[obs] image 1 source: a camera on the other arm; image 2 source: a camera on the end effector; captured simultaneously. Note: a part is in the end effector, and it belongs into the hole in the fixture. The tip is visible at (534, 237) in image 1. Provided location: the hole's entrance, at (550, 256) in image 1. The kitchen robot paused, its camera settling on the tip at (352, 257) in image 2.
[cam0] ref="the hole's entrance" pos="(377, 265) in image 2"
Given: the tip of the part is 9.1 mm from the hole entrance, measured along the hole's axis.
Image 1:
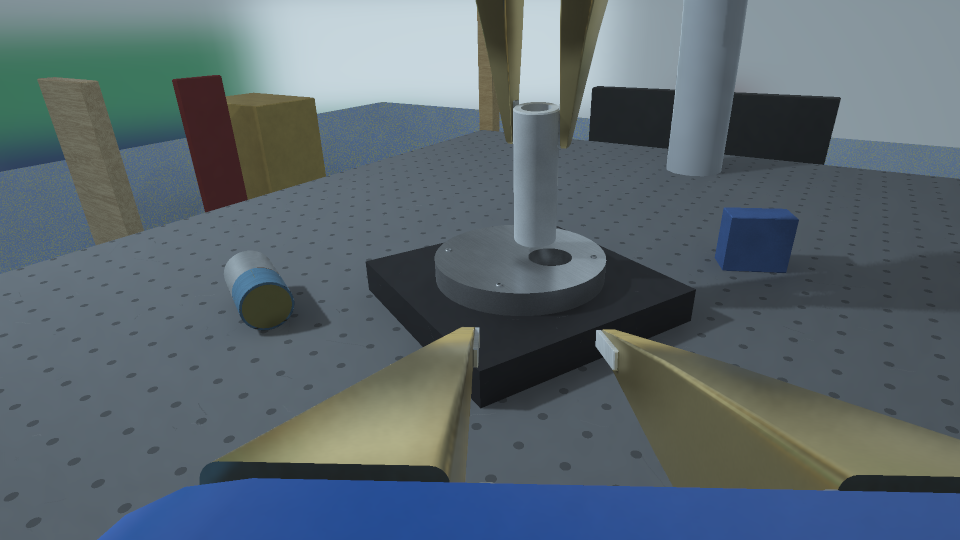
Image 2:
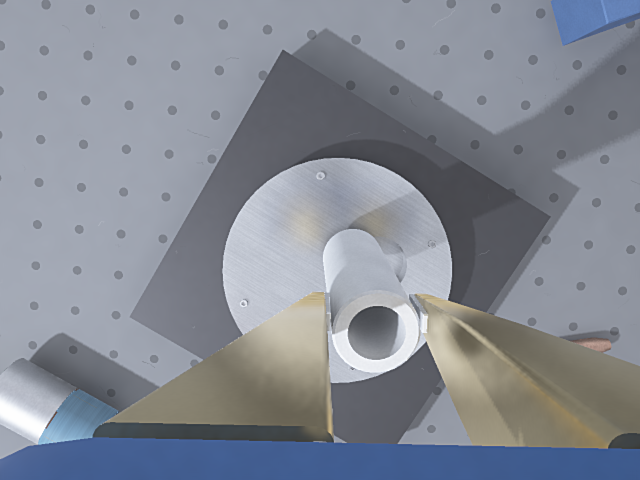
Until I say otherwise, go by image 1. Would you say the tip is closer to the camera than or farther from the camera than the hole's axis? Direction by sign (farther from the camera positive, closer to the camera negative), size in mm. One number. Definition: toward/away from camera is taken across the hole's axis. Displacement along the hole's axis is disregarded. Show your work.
Image 1: tip at (534, 237), hole at (550, 256)
Image 2: tip at (352, 257), hole at (377, 265)
Let g be the gap along the axis, d the offset away from image 1's camera, and s the offset to the right in image 1
s ≈ -10.1 mm
In image 1 it looks 12.2 mm out along the axis: 0.92 g + 0.4 d + 0.01 s = 12.2
In image 2 it looks -8.9 mm out along the axis: 0.22 g - 0.96 d + 0.16 s = -8.9
Solving: g = 9.2 mm, d = 9.7 mm
Answer: 9.7
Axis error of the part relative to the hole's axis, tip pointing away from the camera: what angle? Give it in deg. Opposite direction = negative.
6
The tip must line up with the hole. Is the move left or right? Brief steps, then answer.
Tip at (534, 237), hole at (550, 256)
Gap along the axis ≈ 9.1 mm
Pushed straight in, it lands at (534, 250)
Its miss has a component of 15.6 px left
Scale that way ≈ 1.55 px/mm
Offset = 15.6 / 1.55 = 10.1 mm
Answer: Right
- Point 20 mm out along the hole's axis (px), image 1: (551, 227)
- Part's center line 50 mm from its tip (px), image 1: (535, 164)
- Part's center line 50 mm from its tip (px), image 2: (364, 294)
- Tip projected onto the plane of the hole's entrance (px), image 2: (351, 254)
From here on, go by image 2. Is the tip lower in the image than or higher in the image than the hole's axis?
Higher
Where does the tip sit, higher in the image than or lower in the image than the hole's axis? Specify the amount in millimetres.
Higher, 5.4 mm
